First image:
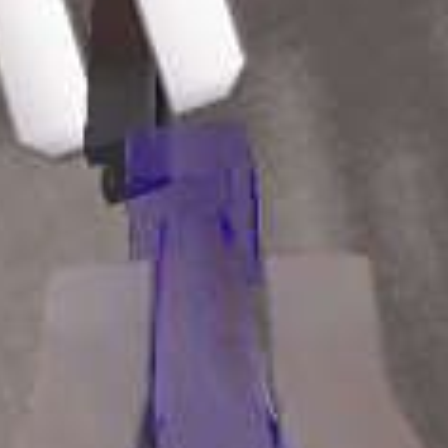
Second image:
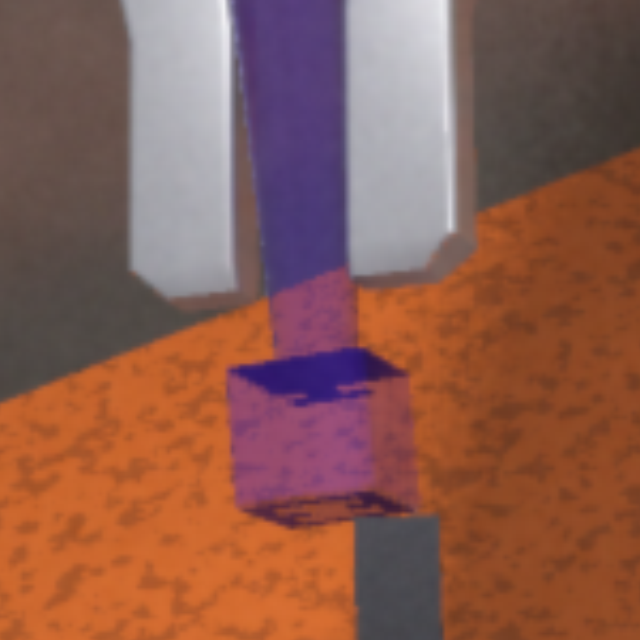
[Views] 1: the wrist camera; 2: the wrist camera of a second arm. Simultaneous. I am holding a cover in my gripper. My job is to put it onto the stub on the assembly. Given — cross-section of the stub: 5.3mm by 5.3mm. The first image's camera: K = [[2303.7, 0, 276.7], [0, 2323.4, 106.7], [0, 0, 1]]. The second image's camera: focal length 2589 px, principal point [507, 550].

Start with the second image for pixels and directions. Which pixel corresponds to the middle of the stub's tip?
[397, 525]

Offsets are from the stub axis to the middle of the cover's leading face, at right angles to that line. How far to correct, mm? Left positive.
-4.3 mm

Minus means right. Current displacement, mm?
4.3 mm

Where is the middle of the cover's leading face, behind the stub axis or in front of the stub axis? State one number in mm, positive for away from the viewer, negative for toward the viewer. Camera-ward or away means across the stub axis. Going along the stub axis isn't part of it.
2.0

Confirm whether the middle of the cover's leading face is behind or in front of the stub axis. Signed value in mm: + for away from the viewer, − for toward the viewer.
2.0

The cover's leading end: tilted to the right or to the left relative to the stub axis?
Right

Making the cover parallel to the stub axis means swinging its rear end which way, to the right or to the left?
Right

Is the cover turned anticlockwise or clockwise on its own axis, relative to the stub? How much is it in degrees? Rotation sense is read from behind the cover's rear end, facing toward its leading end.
18° clockwise

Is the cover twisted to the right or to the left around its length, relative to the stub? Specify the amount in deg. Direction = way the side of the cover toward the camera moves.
18° left

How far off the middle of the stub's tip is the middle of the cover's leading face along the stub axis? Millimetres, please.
1.6 mm

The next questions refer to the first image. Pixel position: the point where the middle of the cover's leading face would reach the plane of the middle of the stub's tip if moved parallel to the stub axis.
[188, 169]

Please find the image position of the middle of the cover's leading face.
[188, 179]

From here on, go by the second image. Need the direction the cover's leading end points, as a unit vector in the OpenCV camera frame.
[0.09, 0.98, -0.16]

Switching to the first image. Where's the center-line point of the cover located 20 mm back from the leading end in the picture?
[201, 303]

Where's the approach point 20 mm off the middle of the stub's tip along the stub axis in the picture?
[124, 304]

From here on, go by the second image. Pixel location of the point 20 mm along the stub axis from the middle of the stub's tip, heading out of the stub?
[388, 227]

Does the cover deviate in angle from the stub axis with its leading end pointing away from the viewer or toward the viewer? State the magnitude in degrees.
2° away

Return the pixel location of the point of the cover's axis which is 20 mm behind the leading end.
[305, 213]

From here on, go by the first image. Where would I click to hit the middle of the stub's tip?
[127, 167]

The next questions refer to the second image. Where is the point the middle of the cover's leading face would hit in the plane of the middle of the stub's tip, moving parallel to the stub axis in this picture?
[330, 534]

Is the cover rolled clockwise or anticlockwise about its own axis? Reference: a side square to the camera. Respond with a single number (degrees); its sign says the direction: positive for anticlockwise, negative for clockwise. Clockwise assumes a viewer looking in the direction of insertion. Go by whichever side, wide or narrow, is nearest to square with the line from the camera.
-20

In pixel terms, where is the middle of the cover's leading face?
[329, 510]
